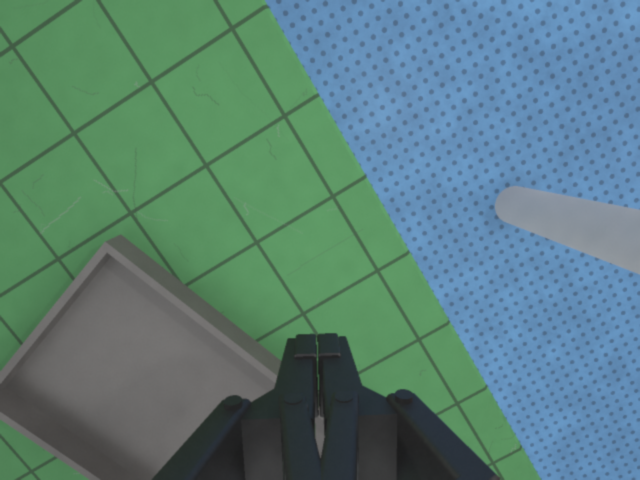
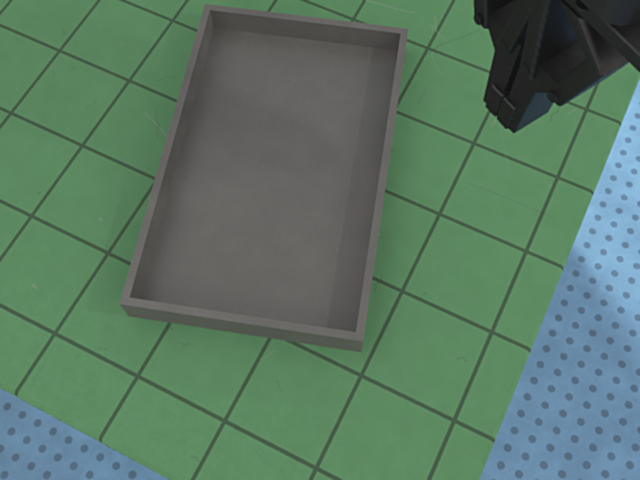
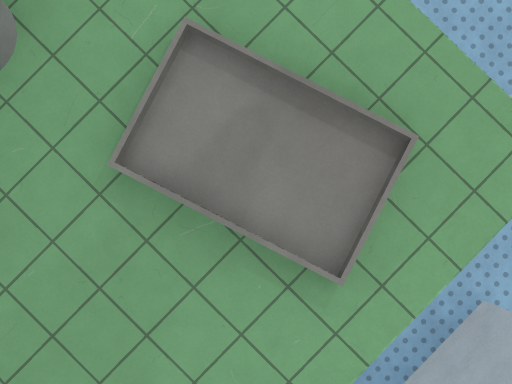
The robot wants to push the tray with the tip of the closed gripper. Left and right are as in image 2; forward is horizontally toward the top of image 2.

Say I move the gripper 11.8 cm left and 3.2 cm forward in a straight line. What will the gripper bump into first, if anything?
Nothing
